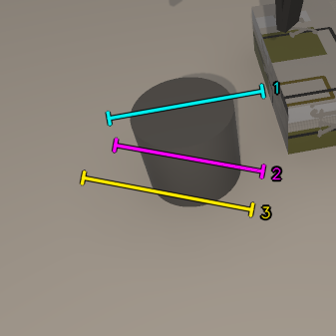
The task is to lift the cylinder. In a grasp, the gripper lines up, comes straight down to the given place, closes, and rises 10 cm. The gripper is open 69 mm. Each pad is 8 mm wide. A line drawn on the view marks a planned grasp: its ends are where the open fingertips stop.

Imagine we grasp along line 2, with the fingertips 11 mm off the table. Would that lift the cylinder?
Yes.
